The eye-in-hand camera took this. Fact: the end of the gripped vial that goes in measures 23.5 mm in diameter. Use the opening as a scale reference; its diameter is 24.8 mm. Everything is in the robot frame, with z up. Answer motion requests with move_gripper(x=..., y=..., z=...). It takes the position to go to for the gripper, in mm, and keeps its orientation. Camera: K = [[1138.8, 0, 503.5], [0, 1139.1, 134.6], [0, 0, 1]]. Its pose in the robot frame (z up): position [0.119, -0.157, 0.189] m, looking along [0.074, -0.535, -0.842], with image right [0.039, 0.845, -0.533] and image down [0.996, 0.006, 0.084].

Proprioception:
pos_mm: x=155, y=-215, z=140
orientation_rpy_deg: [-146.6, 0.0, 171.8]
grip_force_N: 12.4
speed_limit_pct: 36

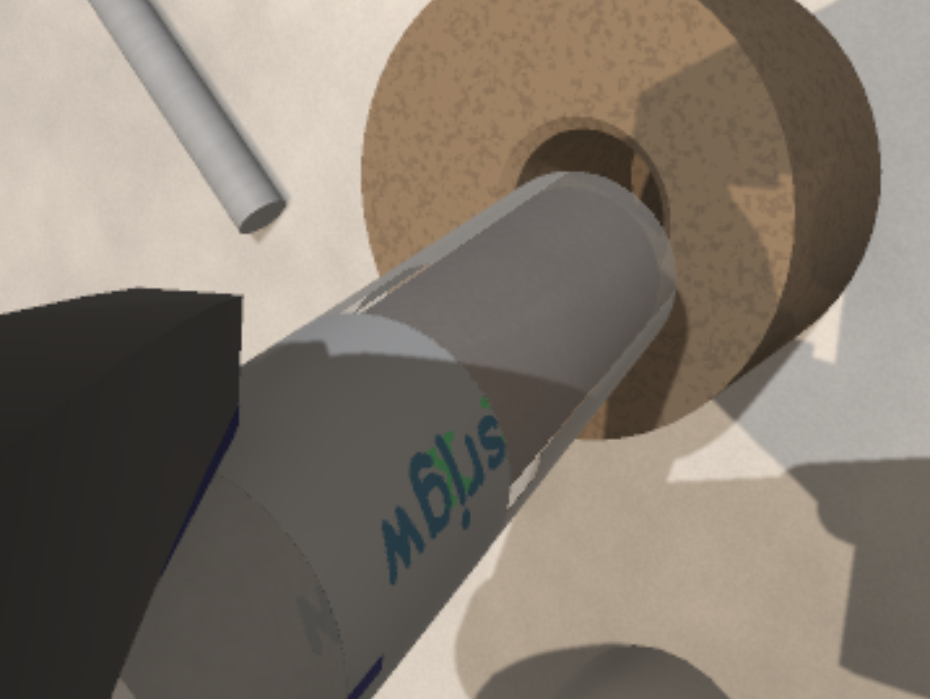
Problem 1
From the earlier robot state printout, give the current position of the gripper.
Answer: x=155, y=-215, z=140
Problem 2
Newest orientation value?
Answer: [-146.6, 0.0, 171.8]
